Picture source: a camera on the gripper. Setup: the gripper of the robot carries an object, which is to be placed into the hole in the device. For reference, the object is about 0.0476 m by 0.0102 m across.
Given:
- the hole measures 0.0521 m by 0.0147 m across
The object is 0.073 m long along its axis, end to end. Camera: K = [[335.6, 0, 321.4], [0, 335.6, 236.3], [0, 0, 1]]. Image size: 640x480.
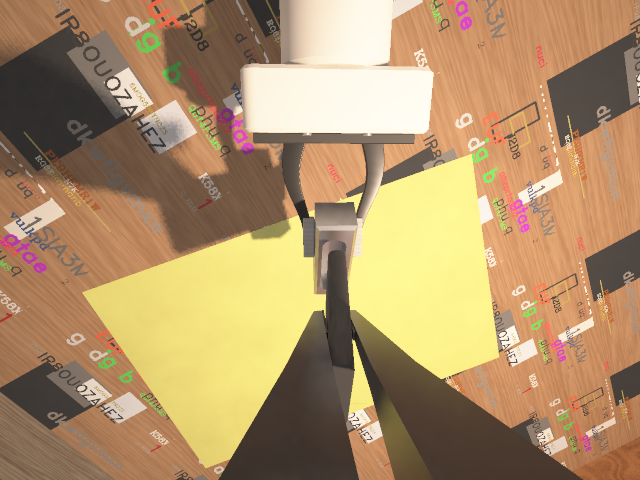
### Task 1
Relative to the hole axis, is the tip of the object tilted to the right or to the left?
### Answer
Right

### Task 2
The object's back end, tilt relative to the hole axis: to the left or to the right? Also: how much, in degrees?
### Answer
Left, 2°

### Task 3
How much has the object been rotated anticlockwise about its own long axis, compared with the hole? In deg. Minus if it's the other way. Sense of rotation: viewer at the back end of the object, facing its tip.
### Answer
0

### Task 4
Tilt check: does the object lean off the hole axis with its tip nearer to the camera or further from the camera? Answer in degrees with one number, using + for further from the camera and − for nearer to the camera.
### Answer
12

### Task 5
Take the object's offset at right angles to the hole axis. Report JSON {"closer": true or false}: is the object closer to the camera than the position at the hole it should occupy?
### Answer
{"closer": true}

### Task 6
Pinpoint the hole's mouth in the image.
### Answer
(332, 267)

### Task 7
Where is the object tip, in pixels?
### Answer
(335, 281)

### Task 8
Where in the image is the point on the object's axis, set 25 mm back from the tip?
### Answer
(336, 312)

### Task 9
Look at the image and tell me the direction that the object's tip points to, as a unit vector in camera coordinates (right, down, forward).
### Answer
[0.01, -0.57, 0.82]

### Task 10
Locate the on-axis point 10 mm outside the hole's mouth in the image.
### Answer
(333, 279)

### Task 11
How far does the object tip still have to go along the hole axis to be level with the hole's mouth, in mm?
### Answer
16.4 mm

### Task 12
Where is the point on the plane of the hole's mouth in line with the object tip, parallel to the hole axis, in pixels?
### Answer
(333, 260)

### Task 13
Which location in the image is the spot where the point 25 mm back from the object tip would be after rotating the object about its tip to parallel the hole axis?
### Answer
(338, 318)

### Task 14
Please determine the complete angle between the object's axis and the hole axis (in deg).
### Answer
12°
